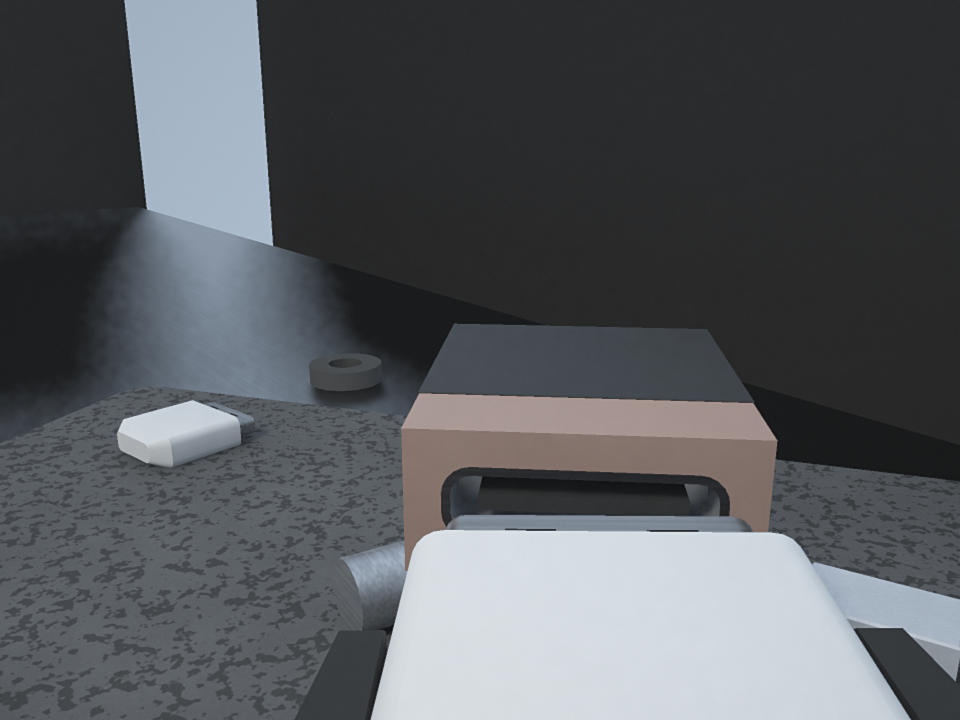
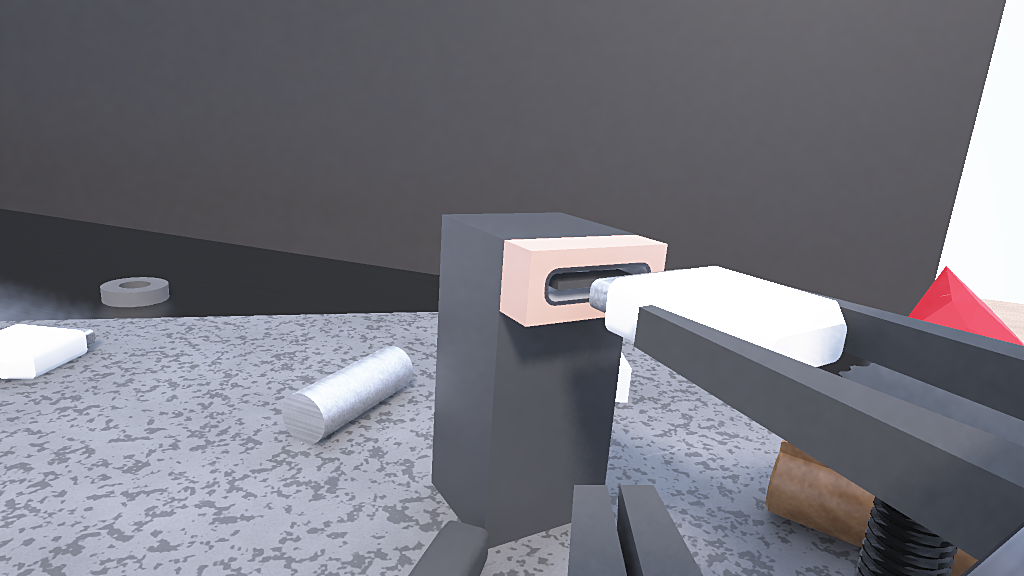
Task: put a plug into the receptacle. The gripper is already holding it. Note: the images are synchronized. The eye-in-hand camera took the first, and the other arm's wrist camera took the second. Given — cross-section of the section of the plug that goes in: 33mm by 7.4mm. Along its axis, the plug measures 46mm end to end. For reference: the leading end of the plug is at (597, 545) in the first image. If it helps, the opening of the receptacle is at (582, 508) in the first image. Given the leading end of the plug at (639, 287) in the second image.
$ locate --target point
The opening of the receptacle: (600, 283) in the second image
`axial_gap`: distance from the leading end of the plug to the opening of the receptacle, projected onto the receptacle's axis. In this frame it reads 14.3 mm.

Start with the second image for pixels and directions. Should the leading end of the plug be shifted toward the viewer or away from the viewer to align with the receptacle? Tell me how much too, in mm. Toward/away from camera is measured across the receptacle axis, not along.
toward, 0.2 mm
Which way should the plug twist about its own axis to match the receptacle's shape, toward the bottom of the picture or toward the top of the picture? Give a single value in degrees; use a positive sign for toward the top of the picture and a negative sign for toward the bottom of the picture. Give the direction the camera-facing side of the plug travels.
+0.8
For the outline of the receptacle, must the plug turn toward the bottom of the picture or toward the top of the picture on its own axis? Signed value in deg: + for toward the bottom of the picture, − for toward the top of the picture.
-0.8
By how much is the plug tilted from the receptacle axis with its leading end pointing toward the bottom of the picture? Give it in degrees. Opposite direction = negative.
+0.8
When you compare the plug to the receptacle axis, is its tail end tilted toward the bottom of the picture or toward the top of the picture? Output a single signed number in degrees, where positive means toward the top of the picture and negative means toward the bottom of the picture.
+0.8
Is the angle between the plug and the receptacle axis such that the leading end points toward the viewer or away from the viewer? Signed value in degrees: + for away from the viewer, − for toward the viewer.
-2.6
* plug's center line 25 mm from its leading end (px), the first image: (623, 698)
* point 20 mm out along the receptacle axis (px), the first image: (586, 594)
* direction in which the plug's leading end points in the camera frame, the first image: [0.05, -0.28, 0.96]
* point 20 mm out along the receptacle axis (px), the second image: (650, 304)
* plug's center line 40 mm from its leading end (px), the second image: (780, 339)
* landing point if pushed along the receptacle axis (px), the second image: (604, 273)
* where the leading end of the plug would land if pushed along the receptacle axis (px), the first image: (593, 490)
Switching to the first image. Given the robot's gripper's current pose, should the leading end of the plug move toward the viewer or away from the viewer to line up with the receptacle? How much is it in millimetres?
away, 2.5 mm
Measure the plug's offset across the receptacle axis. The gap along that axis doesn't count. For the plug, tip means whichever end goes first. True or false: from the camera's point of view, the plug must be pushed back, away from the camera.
True
